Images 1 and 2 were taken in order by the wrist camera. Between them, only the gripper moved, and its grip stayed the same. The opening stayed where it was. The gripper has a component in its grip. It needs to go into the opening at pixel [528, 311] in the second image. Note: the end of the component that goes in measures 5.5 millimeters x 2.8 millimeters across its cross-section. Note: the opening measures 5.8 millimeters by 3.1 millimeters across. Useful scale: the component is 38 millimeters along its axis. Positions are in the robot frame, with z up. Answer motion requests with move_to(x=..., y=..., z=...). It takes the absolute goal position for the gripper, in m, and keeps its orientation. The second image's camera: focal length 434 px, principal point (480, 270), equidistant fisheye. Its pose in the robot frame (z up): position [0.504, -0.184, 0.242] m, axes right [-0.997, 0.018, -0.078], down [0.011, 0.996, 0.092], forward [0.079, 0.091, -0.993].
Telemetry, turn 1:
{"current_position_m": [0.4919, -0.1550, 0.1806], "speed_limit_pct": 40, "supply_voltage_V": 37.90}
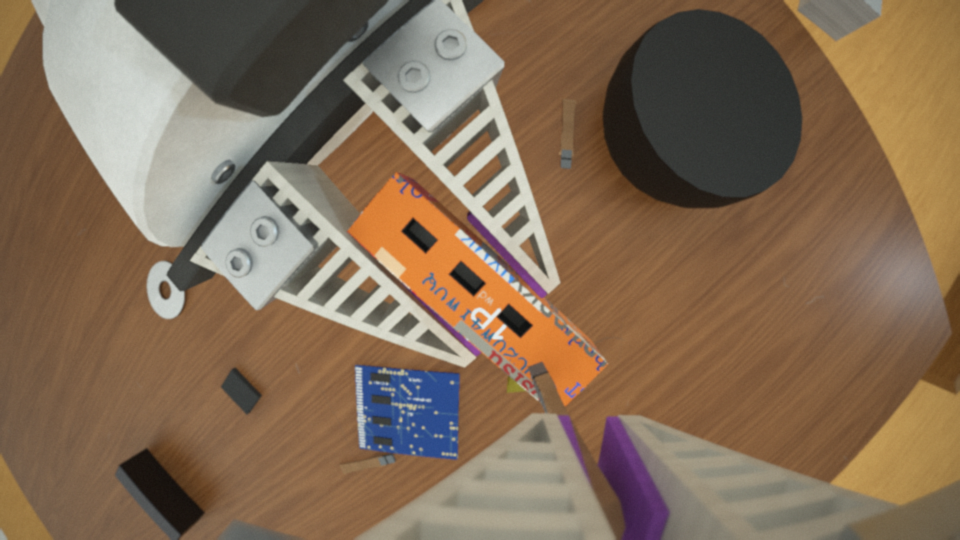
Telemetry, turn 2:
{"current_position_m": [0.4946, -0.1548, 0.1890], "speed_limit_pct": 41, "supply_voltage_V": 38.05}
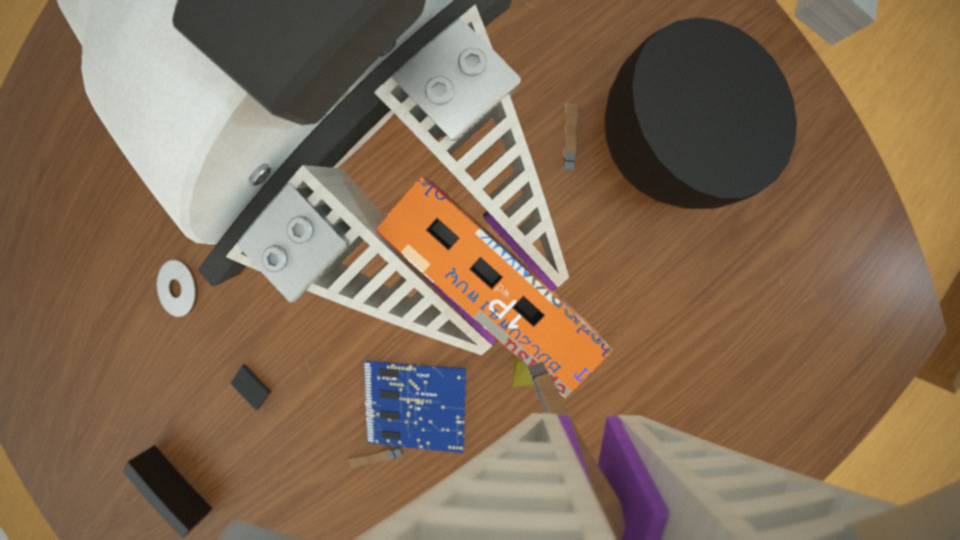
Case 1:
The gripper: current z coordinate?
0.1890 m

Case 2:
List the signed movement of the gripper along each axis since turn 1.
[0.0027, 0.0002, 0.0084]

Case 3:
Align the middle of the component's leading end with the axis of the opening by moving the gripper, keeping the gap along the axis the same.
move_to(x=0.4958, y=-0.1645, z=0.1895)

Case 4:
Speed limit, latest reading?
41%
